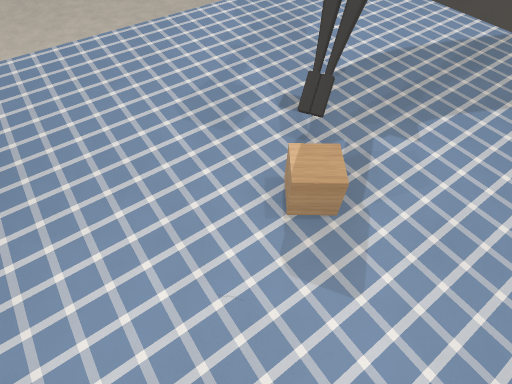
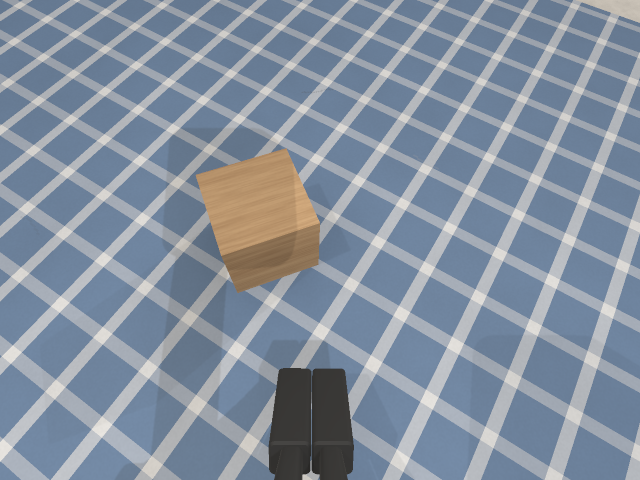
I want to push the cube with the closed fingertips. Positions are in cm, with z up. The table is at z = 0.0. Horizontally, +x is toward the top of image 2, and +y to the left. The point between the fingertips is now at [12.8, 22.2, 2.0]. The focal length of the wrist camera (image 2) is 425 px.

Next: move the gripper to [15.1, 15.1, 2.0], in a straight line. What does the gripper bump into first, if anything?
Nothing

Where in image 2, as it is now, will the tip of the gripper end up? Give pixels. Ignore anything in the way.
[554, 299]

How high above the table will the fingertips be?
2.0 cm

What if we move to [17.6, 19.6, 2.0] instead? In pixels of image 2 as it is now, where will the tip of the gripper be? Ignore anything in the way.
[391, 224]

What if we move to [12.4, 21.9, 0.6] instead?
[318, 403]

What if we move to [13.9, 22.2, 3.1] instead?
[312, 331]
